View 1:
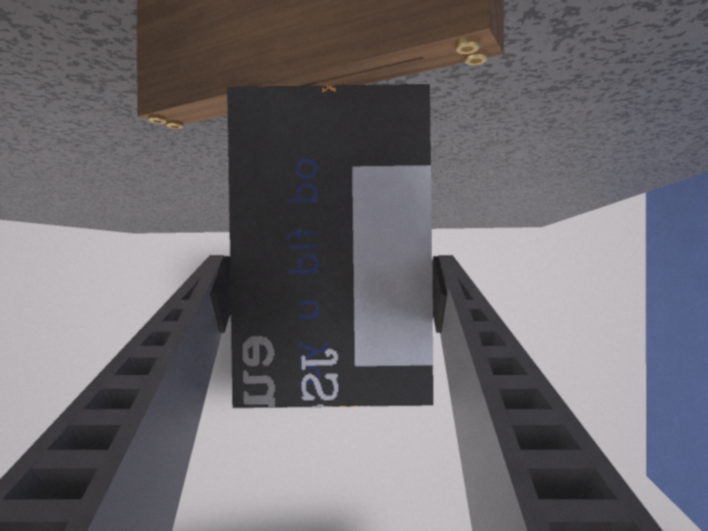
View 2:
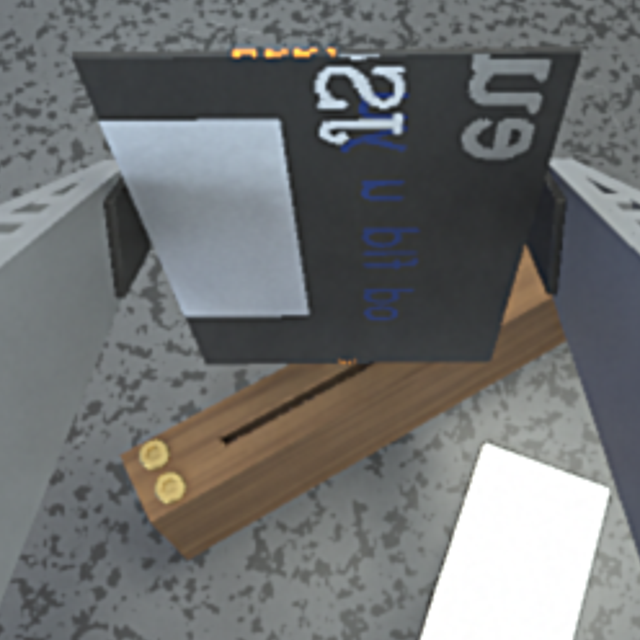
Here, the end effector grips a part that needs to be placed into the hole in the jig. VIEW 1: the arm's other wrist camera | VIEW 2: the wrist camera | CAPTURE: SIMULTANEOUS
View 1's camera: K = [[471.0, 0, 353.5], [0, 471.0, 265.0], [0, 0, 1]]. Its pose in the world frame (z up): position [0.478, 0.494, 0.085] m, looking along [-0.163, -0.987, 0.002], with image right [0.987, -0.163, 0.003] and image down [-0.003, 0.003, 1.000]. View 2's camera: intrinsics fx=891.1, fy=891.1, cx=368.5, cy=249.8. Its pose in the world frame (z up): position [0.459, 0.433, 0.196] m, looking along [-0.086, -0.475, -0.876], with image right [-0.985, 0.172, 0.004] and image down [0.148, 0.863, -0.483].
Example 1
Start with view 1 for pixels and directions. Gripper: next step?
Twist the part 30° anticlockwise, as seen from its tail end. Move the part 1 mm to the left and 1 mm toward the viewer. Then guide it straight in.
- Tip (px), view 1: (328, 85)
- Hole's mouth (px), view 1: (325, 82)
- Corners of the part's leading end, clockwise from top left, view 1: (232, 86), (424, 83), (424, 84), (233, 87)
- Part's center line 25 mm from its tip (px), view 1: (329, 179)
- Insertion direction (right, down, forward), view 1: [0.00, -1.00, 0.00]
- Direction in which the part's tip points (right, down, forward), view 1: [-0.01, -1.00, -0.01]
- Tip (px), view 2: (348, 361)
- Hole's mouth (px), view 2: (352, 369)
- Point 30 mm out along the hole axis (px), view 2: (350, 300)
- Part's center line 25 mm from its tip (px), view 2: (344, 303)
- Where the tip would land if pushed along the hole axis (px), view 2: (348, 362)
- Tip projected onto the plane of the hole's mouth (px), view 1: (328, 84)
